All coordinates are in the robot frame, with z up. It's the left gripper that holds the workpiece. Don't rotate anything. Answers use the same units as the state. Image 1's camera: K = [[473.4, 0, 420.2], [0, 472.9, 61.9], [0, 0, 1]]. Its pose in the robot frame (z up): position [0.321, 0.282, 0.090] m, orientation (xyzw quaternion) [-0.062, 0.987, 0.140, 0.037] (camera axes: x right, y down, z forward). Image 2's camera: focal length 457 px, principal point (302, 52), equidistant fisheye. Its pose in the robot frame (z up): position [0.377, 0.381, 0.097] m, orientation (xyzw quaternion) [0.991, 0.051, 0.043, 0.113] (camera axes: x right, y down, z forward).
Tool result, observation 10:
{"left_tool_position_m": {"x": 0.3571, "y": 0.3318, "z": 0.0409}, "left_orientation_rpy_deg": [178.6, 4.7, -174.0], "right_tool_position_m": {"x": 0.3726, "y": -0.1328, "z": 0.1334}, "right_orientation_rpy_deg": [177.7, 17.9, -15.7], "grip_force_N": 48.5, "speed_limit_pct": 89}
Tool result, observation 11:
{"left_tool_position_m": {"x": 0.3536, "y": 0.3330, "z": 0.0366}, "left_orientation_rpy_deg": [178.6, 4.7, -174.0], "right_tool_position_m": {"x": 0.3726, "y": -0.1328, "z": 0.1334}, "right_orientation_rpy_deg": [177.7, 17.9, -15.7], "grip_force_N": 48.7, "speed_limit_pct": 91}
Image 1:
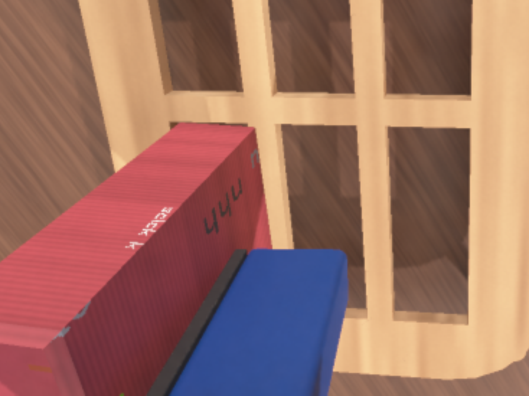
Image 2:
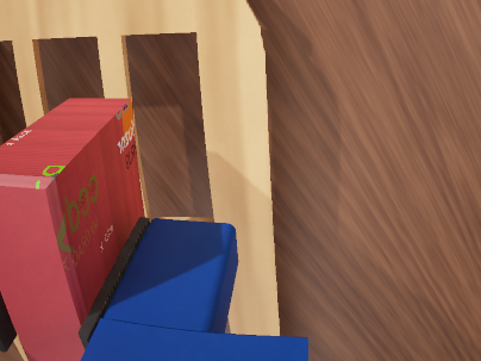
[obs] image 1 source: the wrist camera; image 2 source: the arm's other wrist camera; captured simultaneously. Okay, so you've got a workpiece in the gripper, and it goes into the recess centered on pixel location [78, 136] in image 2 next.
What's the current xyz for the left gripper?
{"x": 0.3536, "y": 0.3330, "z": 0.0366}
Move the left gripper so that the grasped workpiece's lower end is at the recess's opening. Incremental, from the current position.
{"x": -0.0114, "y": 0.0061, "z": -0.0114}
